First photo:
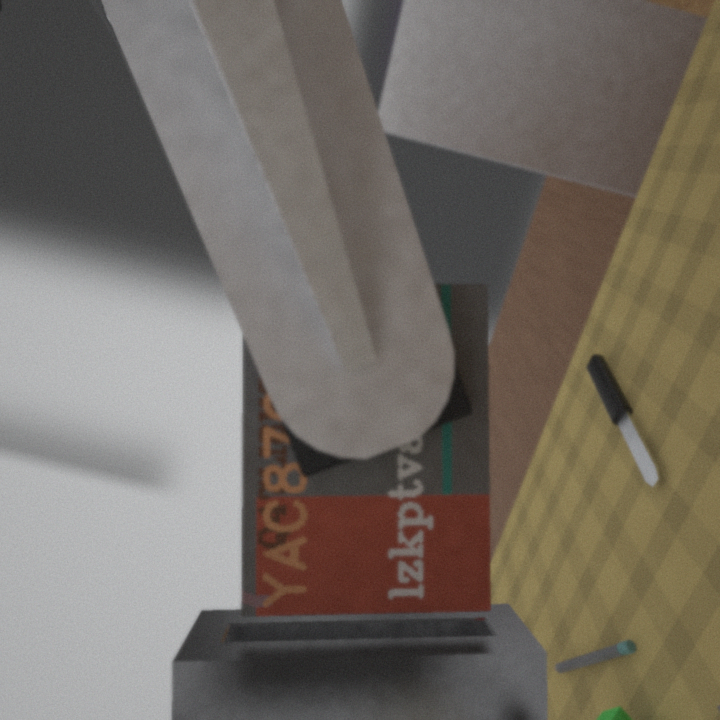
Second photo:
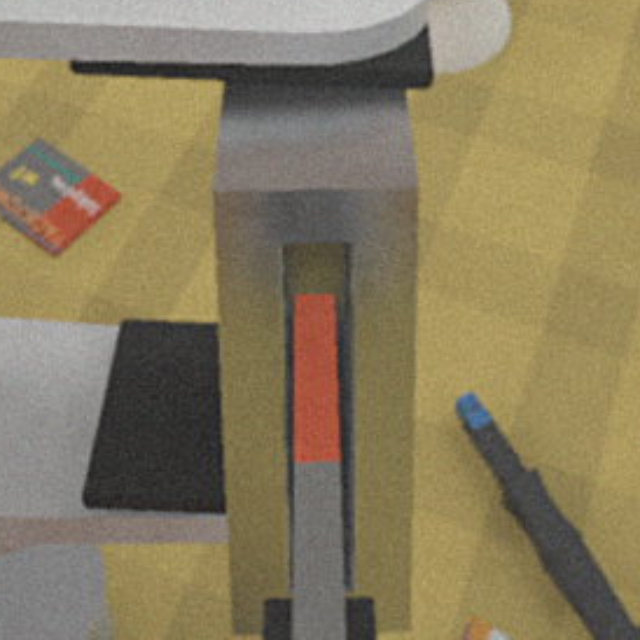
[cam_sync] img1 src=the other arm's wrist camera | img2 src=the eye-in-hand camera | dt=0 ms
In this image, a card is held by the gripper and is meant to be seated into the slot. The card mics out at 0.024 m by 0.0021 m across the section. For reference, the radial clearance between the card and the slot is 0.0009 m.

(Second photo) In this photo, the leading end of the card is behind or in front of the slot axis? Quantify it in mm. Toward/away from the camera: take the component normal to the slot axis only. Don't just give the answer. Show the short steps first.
The second photo: leading end at [316, 462], slot at [318, 427]
The first photo: leading end at [366, 610], slot at [359, 629]
Let g be the gap along the axis, d the offset away from the second photo's camera, and s the offset to the right in the second photo
s ≈ -0.2 mm
In the second photo it looks 1.8 mm out along the axis: 0.71 g + 0.7 d = 1.8
In the first photo it looks 0.7 mm across the axis (right is positive): 1.0 d - 0.05 s = 0.7
Solving: g = 1.9 mm, d = 0.7 mm
Final answer: 0.7 mm behind

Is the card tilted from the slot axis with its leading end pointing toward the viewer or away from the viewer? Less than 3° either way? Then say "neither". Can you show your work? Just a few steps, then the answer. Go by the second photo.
If it were straight, the card would be seen about 46° from end-on
It's seen about 46° from end-on
Its back end leans 46 - 46 = 0°
Final answer: neither
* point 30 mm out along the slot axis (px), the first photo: [359, 323]
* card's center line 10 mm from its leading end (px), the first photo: [366, 507]
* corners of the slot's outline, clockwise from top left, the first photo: [230, 624], [484, 618], [494, 635], [222, 641]
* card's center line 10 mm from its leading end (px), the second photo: [319, 624]
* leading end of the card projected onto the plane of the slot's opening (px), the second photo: [316, 437]
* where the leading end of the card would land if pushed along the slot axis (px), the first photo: [366, 629]
